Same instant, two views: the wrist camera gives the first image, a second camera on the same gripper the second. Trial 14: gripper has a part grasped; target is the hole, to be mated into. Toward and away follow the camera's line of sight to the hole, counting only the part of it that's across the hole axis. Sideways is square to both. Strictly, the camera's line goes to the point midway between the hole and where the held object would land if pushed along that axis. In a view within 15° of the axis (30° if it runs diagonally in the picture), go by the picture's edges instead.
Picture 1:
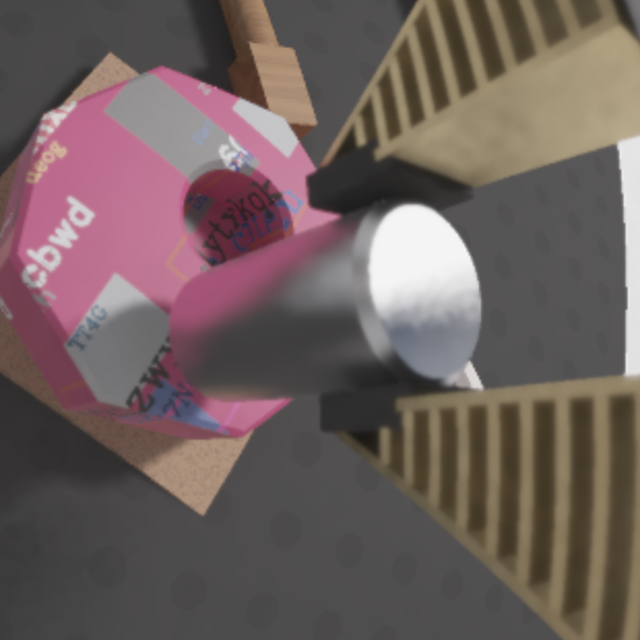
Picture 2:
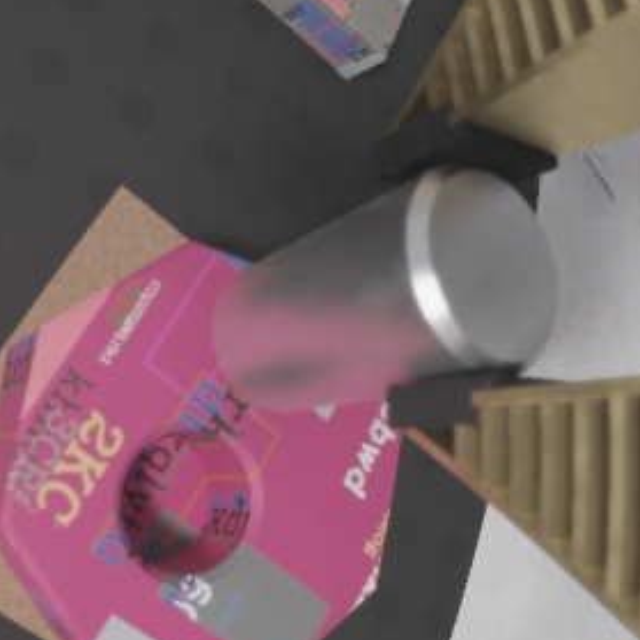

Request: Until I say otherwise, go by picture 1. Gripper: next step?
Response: Swing the part's back end 3 degrees toward the top of the picture, pivoting on its tip. Shift the part 0.024 m toward the top of the picture and 0.028 m away from the viewer. Then push it straight in.
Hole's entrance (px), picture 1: (239, 220)
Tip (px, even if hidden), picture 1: (224, 336)
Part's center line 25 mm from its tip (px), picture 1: (288, 321)
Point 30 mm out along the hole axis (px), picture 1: (303, 182)
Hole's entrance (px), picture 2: (193, 503)
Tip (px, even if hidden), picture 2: (275, 338)
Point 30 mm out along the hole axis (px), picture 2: (268, 513)
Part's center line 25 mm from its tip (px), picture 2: (344, 314)
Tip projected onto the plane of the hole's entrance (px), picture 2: (245, 345)
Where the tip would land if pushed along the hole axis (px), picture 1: (200, 343)
